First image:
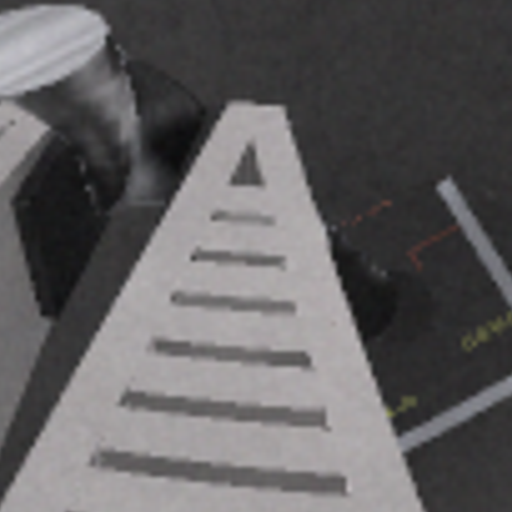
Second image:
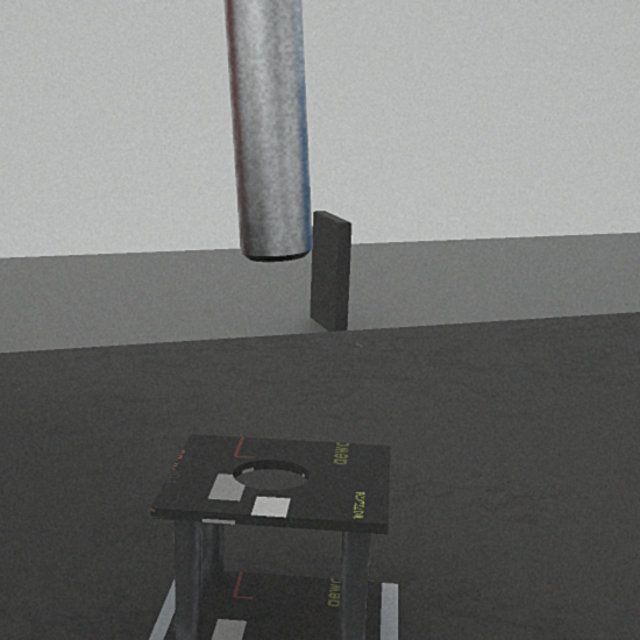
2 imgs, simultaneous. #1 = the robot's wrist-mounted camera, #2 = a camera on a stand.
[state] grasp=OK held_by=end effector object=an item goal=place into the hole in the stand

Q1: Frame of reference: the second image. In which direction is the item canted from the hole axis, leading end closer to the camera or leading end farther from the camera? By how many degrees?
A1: 1 degree closer

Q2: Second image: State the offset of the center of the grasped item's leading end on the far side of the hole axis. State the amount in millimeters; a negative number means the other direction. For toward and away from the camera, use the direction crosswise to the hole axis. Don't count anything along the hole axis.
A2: -1.4

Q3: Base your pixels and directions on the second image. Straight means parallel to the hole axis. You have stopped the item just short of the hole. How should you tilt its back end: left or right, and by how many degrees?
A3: Right, 4°
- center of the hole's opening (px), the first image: [395, 307]
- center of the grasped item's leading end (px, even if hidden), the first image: [357, 302]
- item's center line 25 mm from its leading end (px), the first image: [325, 281]
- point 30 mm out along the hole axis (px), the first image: [374, 300]
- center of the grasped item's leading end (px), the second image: [277, 256]
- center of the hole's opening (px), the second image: [271, 474]
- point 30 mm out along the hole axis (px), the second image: [274, 321]
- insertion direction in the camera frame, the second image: [-0.02, 0.94, 0.33]
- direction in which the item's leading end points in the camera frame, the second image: [0.06, 0.95, 0.32]
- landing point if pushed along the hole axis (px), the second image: [272, 477]
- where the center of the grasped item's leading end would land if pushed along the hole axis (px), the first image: [390, 312]
